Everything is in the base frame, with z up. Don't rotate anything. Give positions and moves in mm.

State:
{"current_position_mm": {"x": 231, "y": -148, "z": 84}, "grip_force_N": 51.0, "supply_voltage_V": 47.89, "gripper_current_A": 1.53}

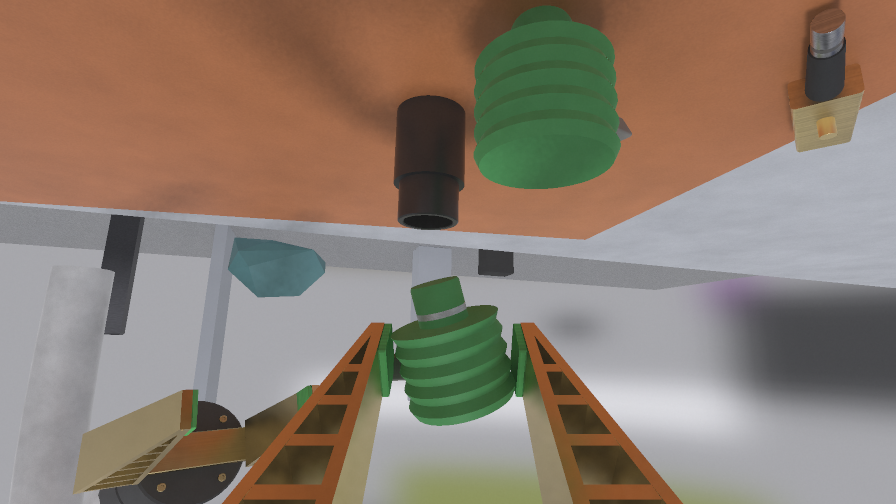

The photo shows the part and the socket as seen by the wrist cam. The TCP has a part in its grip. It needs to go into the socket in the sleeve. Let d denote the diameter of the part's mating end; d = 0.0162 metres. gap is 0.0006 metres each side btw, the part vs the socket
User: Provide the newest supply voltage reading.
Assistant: 47.89 V
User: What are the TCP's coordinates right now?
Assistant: {"x": 231, "y": -148, "z": 84}
